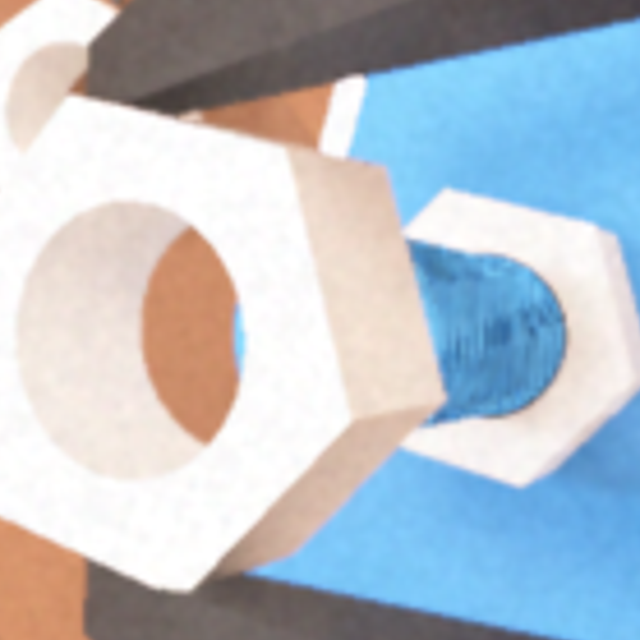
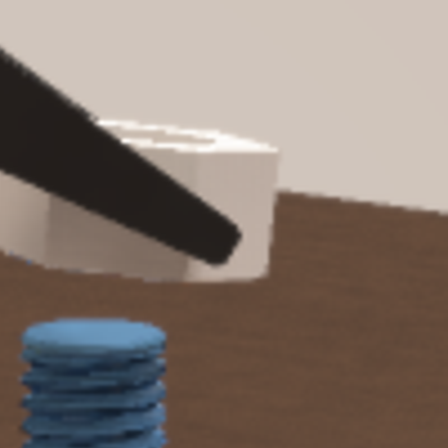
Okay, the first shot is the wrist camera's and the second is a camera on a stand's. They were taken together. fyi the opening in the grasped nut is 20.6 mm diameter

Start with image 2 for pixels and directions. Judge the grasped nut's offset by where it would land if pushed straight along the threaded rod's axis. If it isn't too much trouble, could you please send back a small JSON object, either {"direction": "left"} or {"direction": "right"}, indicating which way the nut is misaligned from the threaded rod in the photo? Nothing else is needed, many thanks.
{"direction": "right"}

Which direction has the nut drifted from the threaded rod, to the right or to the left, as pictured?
It has drifted to the right.

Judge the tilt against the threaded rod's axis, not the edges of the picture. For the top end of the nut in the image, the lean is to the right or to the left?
right

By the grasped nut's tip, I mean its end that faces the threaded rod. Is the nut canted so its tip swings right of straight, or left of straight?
Left

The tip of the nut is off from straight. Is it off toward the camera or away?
toward

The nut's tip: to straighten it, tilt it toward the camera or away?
Away, by 3°.

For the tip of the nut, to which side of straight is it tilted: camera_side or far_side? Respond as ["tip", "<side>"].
["tip", "camera_side"]
